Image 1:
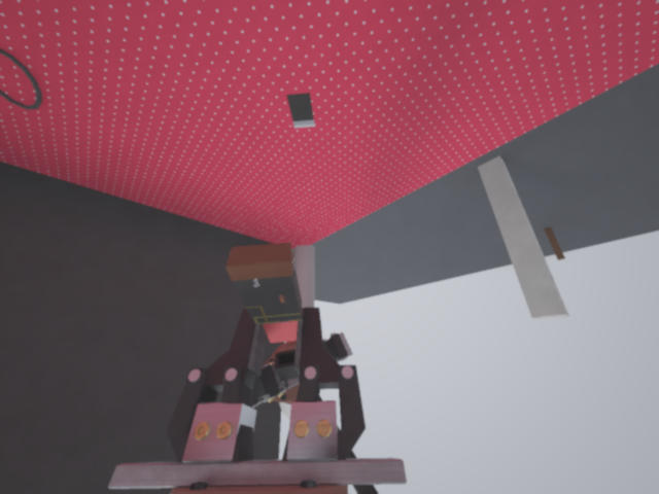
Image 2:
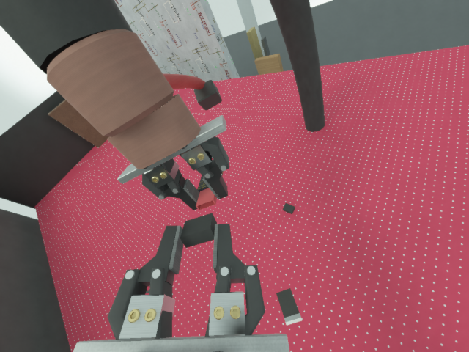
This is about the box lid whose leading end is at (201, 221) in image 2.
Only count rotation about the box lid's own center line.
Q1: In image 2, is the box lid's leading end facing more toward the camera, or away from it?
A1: Away

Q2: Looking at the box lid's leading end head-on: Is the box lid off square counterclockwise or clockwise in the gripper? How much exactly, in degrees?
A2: 17° clockwise

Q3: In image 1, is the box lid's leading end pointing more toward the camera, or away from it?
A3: Toward

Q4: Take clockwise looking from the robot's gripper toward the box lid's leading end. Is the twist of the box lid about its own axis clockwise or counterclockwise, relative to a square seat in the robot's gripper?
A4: Counterclockwise
